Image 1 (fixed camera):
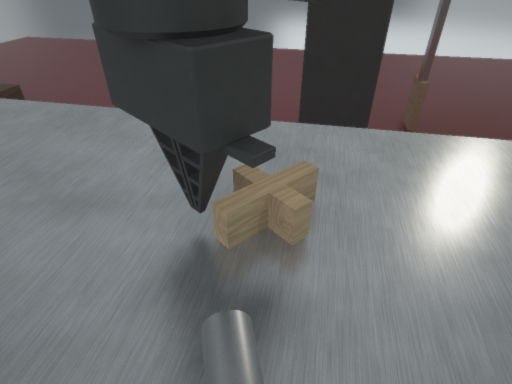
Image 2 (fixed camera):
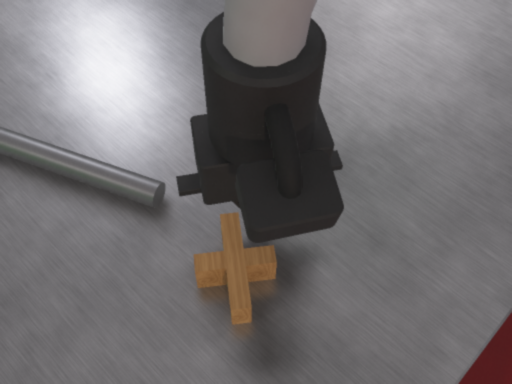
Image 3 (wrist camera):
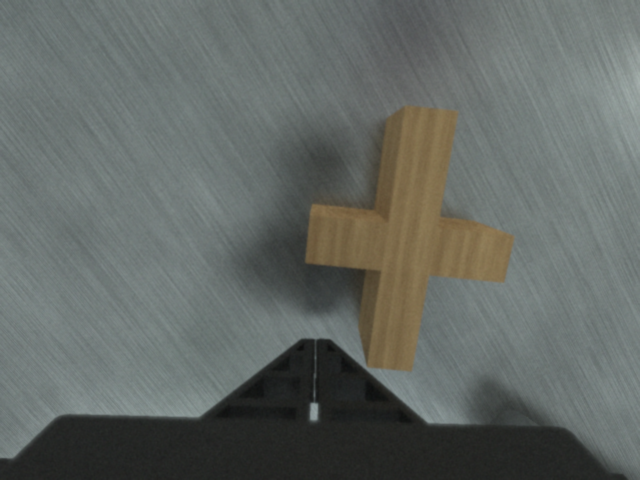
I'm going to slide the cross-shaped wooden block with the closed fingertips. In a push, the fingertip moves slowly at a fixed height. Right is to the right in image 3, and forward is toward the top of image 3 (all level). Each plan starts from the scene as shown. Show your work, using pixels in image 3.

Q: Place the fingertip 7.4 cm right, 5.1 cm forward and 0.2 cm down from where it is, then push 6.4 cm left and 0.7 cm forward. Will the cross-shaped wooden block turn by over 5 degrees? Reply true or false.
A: Center of mass: (398, 239)
Path: (532, 202) to (345, 183)
Looking along the push, its line passes 1.7 cm right of the center of mass.
Pushing on the right turns it counterclockwise.
Answer: true

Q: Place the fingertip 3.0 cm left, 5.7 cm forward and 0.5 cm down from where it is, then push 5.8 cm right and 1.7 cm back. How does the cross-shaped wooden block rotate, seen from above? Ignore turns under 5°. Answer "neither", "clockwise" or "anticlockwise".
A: Center of mass: (398, 239)
Path: (228, 186) to (395, 236)
The line of the push goes through the center of mass.
That leaves almost no lever to turn it.
Answer: neither
